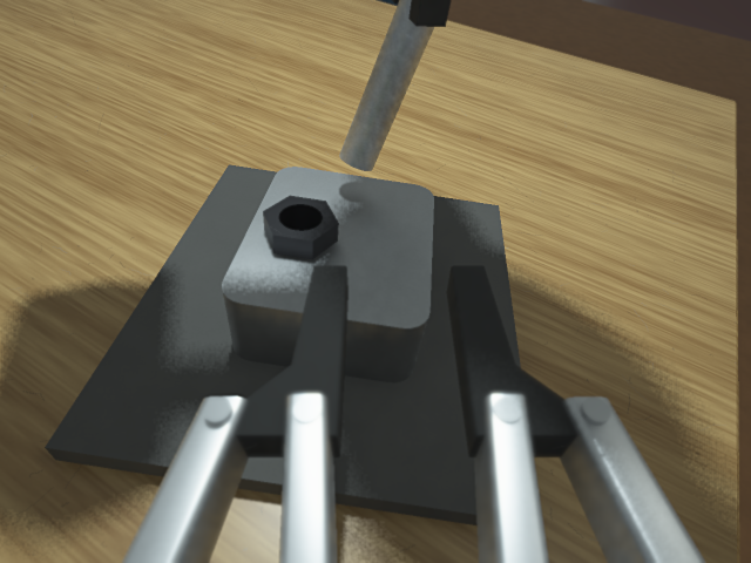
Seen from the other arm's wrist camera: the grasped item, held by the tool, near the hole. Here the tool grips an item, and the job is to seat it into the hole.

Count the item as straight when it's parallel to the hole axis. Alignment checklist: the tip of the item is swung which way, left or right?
left
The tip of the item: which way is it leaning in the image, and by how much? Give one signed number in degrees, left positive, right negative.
17.9°
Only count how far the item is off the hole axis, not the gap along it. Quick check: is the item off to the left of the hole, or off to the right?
It's off to the right.
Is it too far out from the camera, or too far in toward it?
Too far out from the camera, 30.5 mm.
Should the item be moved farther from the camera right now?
No
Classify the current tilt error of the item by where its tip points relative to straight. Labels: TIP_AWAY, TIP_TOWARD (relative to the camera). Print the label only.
TIP_TOWARD
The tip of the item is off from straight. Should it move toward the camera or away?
away
